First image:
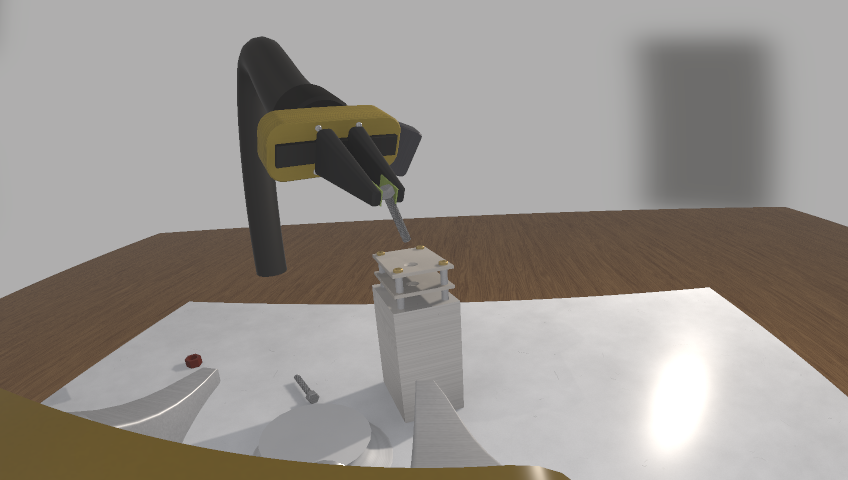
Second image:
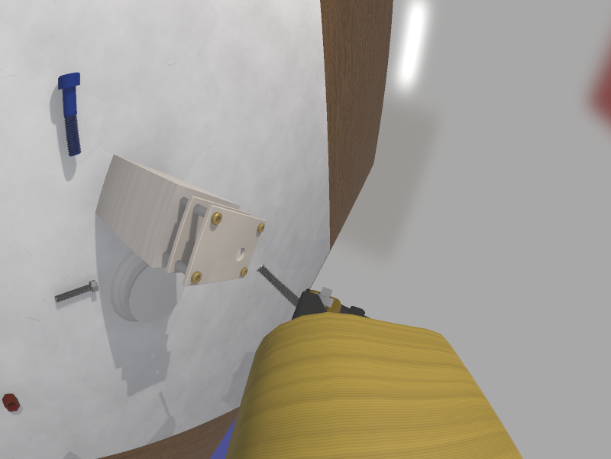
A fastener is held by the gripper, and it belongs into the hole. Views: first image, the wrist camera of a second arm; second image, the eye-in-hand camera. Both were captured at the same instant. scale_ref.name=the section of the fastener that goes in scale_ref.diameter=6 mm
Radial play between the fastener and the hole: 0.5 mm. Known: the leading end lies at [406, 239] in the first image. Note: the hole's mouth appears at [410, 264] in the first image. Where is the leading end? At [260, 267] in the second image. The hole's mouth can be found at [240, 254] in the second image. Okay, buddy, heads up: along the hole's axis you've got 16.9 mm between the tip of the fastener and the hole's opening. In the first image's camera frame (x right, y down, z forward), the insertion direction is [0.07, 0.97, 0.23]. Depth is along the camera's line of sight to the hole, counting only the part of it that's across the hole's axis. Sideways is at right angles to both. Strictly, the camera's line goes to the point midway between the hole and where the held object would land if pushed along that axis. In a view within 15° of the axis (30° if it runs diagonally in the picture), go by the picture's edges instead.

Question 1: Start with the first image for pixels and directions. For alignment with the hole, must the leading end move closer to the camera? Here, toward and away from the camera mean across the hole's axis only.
Yes
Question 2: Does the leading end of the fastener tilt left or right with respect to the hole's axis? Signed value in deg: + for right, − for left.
+16
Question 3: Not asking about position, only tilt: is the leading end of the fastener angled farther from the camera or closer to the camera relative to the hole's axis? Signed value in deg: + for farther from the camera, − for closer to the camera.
+20
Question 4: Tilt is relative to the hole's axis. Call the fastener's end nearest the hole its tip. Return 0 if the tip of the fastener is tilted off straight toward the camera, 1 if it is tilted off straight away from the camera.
1
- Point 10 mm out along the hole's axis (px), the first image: [409, 250]
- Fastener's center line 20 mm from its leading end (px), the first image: [396, 216]
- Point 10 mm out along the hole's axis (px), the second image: [253, 261]
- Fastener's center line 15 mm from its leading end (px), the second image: [278, 285]
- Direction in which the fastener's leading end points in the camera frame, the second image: [-0.72, -0.69, 0.03]
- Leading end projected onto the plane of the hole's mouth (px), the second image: [237, 255]
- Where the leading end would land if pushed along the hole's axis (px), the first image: [408, 263]
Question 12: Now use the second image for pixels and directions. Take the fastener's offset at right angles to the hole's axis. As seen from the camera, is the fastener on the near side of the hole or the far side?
near
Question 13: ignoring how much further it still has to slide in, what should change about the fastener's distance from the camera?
make it farther
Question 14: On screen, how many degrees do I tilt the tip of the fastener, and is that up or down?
17°, down
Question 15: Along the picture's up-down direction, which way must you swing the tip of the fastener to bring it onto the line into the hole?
Downward
